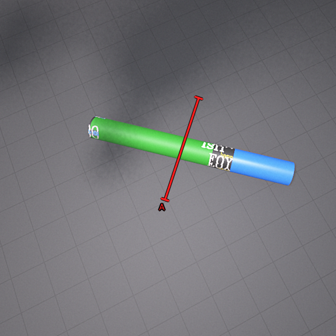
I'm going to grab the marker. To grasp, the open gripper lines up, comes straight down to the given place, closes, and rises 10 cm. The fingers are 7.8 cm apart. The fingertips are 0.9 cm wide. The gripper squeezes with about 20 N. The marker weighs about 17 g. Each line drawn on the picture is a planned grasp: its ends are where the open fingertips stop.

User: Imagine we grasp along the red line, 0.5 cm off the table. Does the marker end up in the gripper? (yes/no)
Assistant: yes
